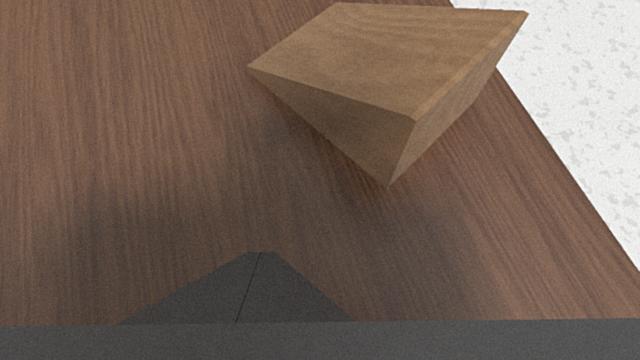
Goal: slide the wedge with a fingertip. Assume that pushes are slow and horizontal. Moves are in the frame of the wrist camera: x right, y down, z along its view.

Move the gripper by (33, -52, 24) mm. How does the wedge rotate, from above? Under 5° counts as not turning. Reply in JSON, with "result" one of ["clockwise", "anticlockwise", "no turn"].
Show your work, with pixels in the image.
The push goes from (262, 261) to (374, 84).
In the image, it goes mostly up.
The center of mass is at (384, 77). Projected to the push's height, it's at (388, 62).
The push's line passes through the center of mass.
Pushing up, through the center of mass, slides it with almost no turn.
Answer: {"result": "no turn"}

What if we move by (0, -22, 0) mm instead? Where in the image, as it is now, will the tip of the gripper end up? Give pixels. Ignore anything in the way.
(262, 176)

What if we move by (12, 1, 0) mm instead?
(309, 266)

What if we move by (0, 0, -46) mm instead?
(204, 344)

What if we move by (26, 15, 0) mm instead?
(364, 320)
